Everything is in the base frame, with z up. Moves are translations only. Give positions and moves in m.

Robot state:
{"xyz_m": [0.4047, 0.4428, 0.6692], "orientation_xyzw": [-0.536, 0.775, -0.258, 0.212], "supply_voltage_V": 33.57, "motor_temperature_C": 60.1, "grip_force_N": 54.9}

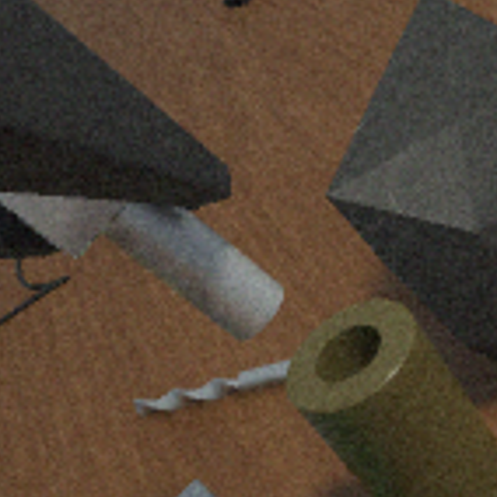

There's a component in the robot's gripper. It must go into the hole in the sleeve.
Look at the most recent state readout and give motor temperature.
60.1 C
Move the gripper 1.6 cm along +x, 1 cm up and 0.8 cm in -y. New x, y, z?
[0.4207, 0.4348, 0.6792]
